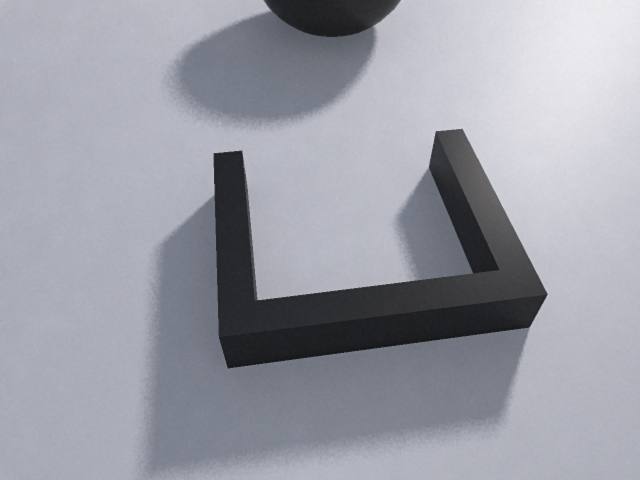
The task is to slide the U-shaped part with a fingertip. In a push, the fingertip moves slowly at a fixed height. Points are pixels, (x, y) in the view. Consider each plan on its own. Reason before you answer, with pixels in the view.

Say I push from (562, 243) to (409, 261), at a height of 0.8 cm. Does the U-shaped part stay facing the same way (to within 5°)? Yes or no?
Center of mass: (365, 258)
Looking along the push, its line passes 0.1 cm left of the center of mass.
That leaves almost no lever to turn it.
Answer: Yes

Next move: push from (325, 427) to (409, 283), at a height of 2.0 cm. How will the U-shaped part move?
Center of mass: (365, 258)
Looking along the push, its line passes 2.4 cm right of the center of mass.
Pushing on the right turns it counterclockwise.
Answer: It slides, and turns counterclockwise by about 10° (seen from above).

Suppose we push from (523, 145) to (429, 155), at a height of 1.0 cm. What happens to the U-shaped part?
Center of mass: (365, 258)
Looking along the push, its line passes 6.7 cm right of the center of mass.
Pushing on the right turns it counterclockwise.
Answer: It slides, and turns counterclockwise by about 10° (seen from above).

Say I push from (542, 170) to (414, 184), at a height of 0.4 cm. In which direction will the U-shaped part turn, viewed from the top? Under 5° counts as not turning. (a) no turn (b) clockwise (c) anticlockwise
Center of mass: (365, 258)
Looking along the push, its line passes 5.2 cm right of the center of mass.
Pushing on the right turns it counterclockwise.
Answer: c

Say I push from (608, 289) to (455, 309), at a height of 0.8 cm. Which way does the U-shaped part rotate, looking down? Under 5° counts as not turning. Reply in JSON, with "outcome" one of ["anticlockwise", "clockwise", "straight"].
Center of mass: (365, 258)
Looking along the push, its line passes 3.0 cm left of the center of mass.
Pushing on the left turns it clockwise.
Answer: {"outcome": "clockwise"}
